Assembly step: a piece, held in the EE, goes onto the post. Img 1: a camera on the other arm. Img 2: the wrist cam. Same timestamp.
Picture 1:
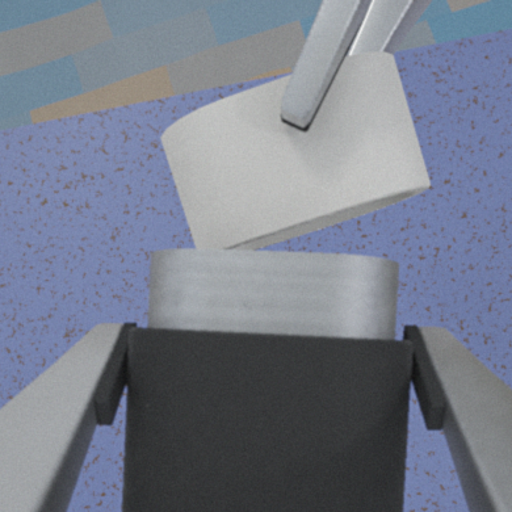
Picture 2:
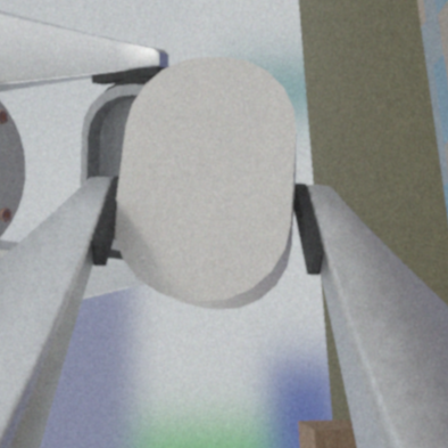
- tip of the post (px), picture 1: x=274, y=260
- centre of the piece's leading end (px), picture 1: x=313, y=226
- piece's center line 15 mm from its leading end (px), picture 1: x=287, y=143
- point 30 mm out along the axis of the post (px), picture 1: x=284, y=55
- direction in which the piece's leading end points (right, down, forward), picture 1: [0.30, 0.95, 0.08]
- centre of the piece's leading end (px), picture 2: x=220, y=203
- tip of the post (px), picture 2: x=133, y=169
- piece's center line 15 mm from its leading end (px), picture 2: x=210, y=183
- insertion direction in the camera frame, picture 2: [0.11, -0.11, 0.99]
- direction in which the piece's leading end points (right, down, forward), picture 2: [0.17, 0.24, 0.96]
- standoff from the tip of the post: 8.4 mm
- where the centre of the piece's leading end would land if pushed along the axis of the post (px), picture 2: x=223, y=199
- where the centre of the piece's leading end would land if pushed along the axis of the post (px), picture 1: x=310, y=274

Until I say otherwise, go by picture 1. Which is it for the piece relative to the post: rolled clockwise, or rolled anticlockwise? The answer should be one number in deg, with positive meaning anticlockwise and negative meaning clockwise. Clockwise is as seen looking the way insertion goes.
0

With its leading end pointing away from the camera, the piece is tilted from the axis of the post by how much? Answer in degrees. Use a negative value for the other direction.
5

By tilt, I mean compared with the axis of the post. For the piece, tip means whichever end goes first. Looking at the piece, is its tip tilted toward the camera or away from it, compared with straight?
away

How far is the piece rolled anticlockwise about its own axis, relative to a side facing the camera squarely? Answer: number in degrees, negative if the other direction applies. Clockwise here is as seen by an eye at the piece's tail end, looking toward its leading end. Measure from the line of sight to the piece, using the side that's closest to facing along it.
1

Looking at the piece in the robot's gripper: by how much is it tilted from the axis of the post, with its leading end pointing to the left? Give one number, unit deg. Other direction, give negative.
-20

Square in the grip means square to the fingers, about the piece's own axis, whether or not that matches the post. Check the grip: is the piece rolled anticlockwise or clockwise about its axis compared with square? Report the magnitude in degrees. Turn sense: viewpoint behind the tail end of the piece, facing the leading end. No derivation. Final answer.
3 degrees clockwise

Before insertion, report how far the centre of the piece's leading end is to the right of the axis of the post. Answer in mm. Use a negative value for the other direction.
6.0

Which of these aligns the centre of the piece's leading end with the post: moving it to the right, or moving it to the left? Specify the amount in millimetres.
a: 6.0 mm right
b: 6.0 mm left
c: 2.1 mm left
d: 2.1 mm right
b

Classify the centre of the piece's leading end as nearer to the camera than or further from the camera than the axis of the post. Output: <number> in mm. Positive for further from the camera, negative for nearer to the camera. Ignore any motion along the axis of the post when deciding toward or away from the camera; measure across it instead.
19.5

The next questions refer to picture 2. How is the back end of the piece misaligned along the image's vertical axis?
Tilted up

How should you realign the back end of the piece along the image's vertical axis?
Tilt it down

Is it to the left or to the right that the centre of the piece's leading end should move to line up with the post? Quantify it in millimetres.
19.4 mm left

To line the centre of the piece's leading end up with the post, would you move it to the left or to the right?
left

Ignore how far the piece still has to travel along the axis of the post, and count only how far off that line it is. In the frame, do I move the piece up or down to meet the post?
up

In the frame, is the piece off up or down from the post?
down
